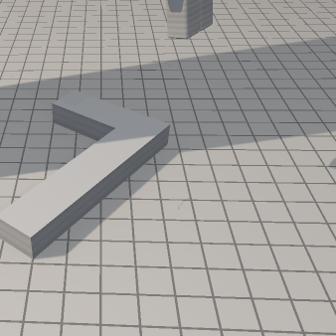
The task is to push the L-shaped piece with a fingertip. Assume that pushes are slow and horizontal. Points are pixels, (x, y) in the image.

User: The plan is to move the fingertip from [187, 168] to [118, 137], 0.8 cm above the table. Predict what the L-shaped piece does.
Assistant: It slides, and turns counterclockwise by about 20° (seen from above).
